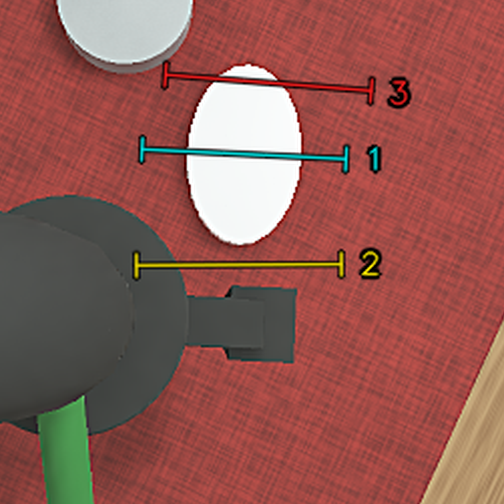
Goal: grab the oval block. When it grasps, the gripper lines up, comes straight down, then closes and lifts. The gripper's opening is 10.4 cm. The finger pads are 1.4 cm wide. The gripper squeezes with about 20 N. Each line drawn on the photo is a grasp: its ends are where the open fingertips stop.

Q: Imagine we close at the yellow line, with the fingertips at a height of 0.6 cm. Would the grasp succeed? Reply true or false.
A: false
